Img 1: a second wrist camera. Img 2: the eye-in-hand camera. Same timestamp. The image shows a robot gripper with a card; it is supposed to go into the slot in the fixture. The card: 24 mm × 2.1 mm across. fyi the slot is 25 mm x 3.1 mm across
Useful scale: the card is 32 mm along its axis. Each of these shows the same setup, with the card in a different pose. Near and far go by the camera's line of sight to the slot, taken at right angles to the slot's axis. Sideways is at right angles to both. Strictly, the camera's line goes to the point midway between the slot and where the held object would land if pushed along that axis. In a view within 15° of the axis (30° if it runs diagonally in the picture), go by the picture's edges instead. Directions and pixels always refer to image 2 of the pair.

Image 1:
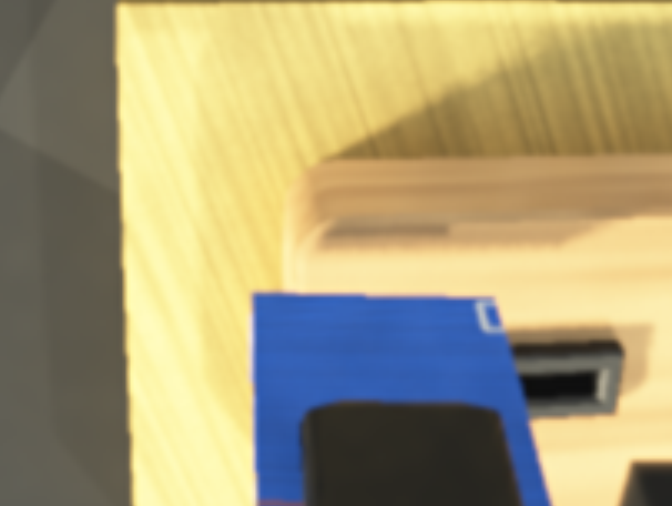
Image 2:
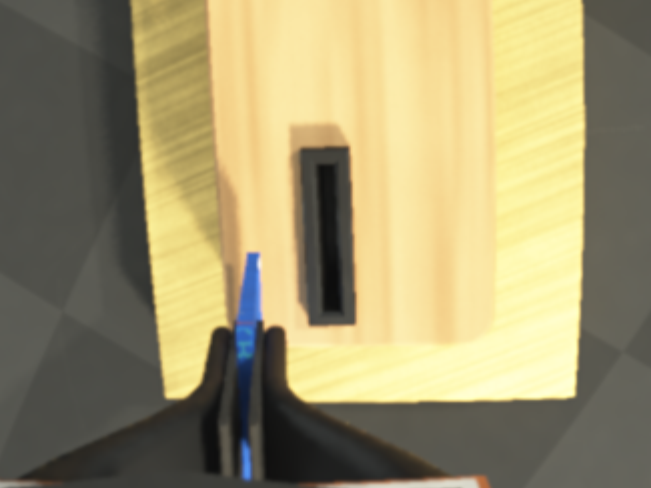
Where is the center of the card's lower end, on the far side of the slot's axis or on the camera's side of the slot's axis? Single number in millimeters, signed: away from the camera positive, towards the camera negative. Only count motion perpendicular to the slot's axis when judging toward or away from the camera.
+17.0
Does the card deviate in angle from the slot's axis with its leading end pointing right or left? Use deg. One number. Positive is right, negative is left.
-8
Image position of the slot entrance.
(327, 240)
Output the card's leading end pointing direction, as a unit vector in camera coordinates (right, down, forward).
[-0.02, -0.24, 0.97]
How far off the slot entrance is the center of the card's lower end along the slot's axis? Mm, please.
2.4 mm

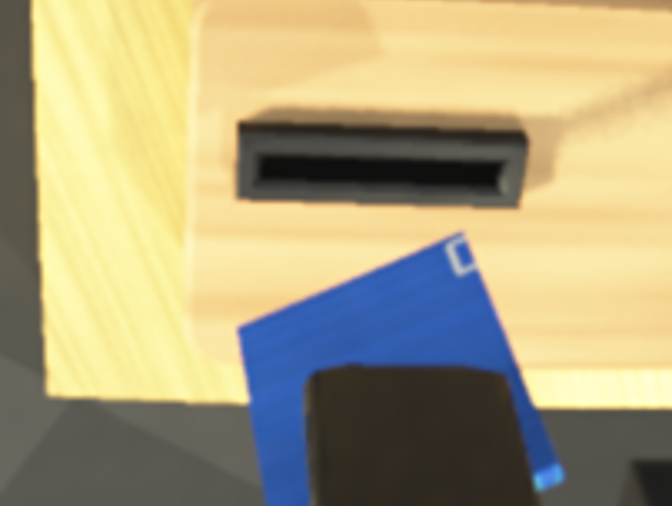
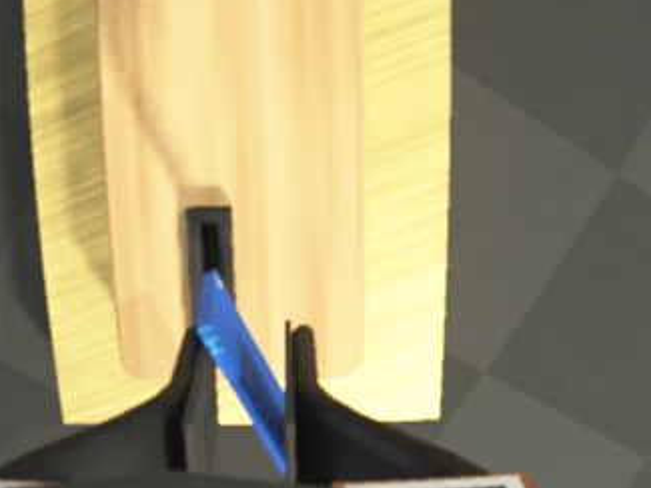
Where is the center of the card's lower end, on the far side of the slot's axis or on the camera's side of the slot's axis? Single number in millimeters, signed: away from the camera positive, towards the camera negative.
+2.1
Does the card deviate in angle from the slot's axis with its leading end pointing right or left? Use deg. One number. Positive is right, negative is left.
-2
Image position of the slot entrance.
(211, 291)
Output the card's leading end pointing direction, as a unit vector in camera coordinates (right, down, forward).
[-0.08, -0.13, 0.99]
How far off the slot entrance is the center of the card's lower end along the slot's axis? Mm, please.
11.2 mm

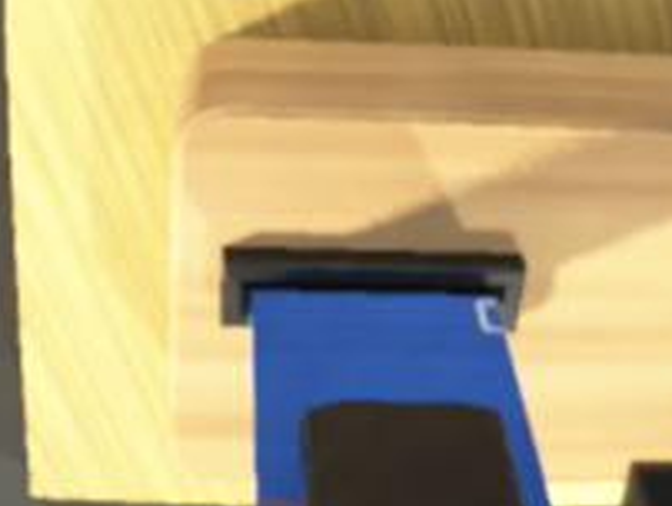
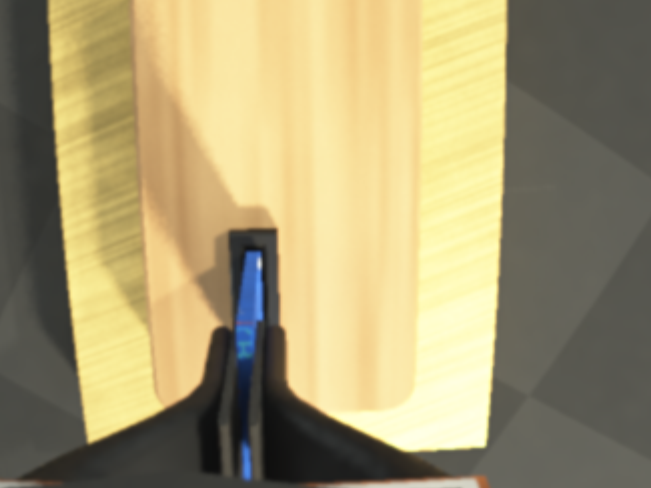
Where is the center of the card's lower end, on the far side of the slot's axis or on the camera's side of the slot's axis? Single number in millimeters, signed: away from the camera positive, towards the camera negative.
0.0
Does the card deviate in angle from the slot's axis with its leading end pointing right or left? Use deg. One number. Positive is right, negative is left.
0
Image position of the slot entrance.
(255, 320)
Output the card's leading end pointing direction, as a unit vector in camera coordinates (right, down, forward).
[-0.02, -0.24, 0.97]
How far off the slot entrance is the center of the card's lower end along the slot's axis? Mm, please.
0.1 mm

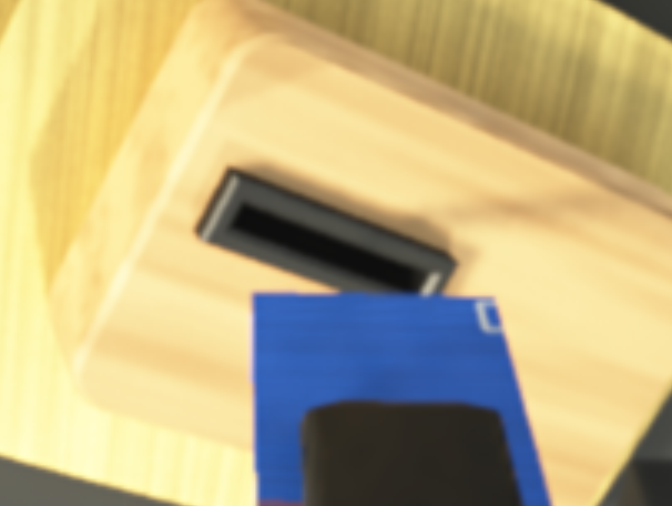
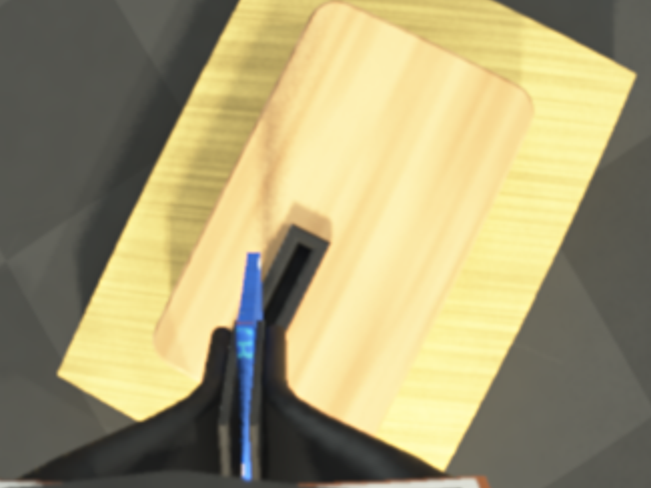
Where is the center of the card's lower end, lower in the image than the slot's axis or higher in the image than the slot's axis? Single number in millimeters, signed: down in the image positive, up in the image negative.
+1.2
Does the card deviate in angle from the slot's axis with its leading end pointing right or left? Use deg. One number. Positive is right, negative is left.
-6
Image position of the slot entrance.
(274, 306)
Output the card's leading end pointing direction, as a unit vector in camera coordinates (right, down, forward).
[-0.02, -0.24, 0.97]
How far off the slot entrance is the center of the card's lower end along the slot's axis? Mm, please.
13.3 mm

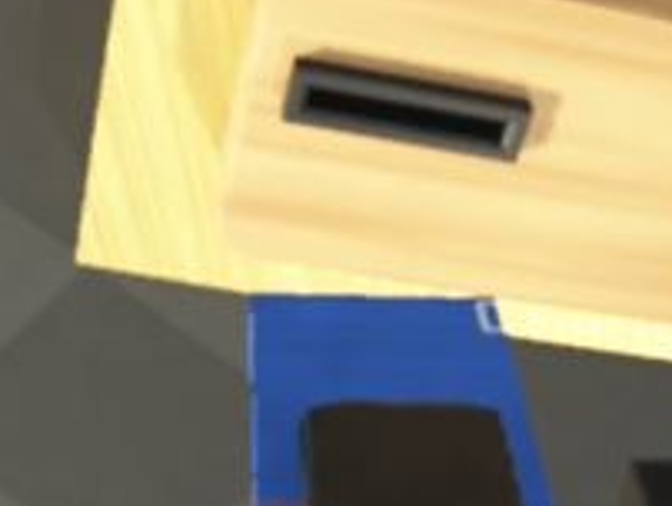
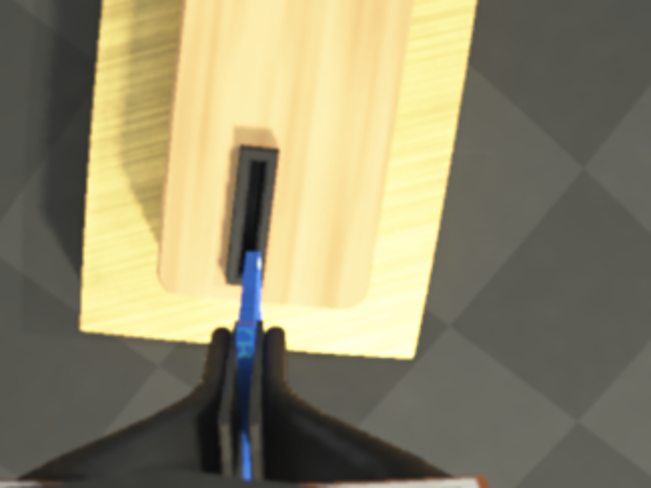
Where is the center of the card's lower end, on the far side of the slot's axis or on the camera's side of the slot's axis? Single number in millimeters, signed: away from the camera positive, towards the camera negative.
+5.8
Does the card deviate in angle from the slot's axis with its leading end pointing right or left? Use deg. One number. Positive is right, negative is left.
+4
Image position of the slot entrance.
(252, 220)
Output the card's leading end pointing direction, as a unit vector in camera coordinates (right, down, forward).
[-0.02, -0.24, 0.97]
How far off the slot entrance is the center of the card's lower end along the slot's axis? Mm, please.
37.1 mm
